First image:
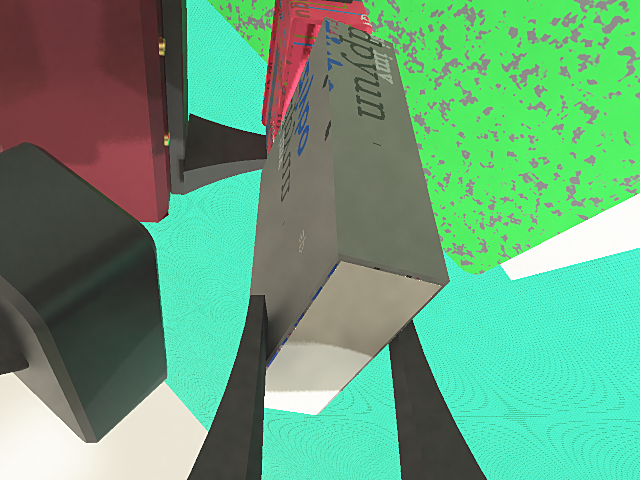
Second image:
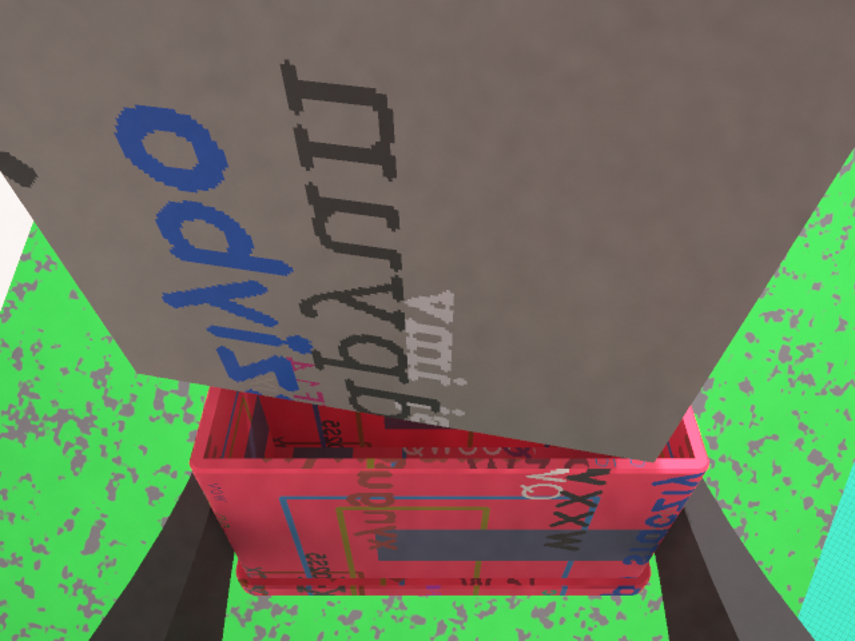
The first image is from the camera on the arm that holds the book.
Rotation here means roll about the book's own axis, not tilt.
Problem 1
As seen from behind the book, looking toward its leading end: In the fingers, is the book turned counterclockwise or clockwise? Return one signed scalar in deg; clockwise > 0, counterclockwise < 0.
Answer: 22

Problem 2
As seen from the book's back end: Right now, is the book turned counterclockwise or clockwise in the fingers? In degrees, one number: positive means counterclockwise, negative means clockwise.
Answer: -22

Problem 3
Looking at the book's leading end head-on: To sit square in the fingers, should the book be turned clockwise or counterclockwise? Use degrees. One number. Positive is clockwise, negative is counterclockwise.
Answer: 22

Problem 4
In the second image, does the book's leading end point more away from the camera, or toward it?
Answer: away
